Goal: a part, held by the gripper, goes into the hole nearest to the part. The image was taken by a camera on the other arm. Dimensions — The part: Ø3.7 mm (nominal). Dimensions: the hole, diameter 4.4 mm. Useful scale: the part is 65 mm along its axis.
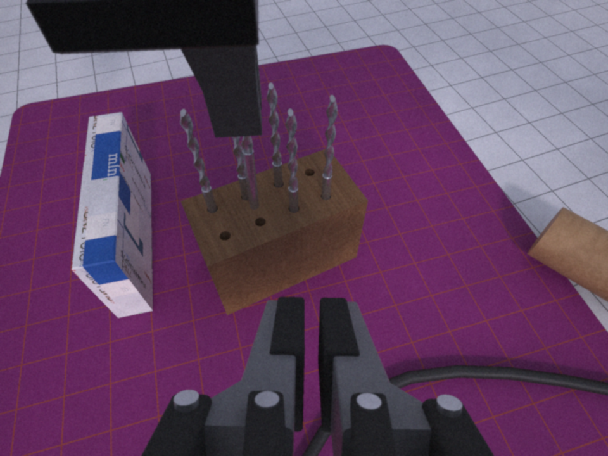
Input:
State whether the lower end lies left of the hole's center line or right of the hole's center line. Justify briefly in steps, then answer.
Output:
Lower end at [254, 206], hole at [260, 221]
Gap along the axis ≈ 6.7 mm
Pushed straight in, it lands at [256, 216]
Its miss has a component of 3.2 px left
Scale that way ≈ 2.51 px/mm
Offset = 3.2 / 2.51 = 1.3 mm
Answer: Left
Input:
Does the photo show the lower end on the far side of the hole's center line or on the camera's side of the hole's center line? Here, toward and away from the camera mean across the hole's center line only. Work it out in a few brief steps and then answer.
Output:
Lower end at [254, 206], hole at [260, 221]
Gap along the axis ≈ 6.7 mm
Pushed straight in, it lands at [256, 216]
Its miss has a component of 5.7 px away from the camera
Scale that way ≈ 2.0 px/mm
Offset = 5.7 / 2.0 = 2.8 mm
Answer: Far side
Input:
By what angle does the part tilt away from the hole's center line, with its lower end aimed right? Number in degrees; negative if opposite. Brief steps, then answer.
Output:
Lower end at [254, 206]
30 mm back along its center line: [247, 148]
If it were straight, that would be at [245, 149]
The difference has a component of 2.5 px right
At about 3.06 px/mm, that's 2.5 / 3.06 = 0.8 mm
Its top leans asin(0.8 / 30) = 2° that way, so its lower end points left
Answer: -2
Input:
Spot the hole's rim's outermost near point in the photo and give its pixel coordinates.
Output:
[261, 226]
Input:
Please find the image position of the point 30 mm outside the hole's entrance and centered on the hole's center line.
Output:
[252, 169]
